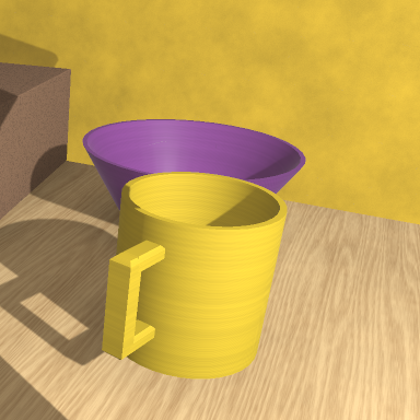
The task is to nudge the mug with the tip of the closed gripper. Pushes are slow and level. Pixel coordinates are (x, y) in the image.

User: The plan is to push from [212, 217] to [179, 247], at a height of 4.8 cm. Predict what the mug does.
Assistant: It slides, and turns counterclockwise by about 15° (seen from above).
